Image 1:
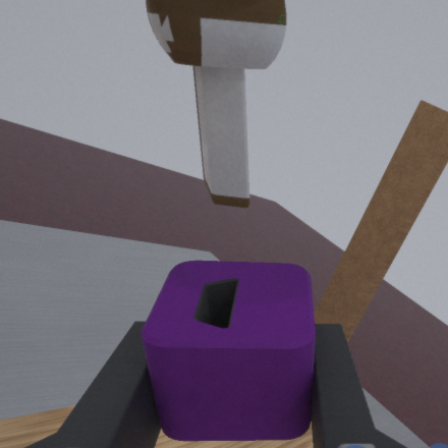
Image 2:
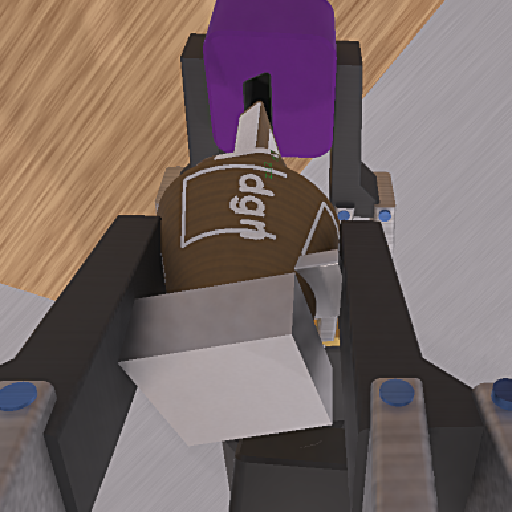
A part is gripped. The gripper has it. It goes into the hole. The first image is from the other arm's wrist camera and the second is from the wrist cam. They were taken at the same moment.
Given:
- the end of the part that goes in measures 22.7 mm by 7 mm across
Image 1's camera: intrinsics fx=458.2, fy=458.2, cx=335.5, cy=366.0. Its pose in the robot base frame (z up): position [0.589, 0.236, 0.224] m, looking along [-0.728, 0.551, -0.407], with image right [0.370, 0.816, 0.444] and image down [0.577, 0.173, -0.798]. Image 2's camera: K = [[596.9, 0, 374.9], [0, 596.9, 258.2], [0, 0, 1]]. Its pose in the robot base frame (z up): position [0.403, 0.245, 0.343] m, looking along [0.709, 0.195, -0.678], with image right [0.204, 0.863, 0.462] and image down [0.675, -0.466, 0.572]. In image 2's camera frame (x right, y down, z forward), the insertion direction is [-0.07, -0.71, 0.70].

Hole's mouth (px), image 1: [217, 300]
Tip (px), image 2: [261, 137]
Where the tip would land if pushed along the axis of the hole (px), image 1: [231, 289]
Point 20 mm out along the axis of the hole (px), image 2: [253, 147]
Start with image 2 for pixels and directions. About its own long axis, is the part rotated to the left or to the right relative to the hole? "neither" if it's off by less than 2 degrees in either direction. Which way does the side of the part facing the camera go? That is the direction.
Left
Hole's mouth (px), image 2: [258, 108]
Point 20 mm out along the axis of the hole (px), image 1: [209, 216]
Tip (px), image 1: [224, 192]
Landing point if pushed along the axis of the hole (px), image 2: [266, 92]
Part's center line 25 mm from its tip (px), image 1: [214, 51]
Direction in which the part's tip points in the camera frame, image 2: [-0.07, -0.71, 0.70]
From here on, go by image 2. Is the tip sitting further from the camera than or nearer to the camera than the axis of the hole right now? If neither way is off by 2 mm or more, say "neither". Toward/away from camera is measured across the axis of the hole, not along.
Nearer
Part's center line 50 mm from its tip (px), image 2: [247, 276]
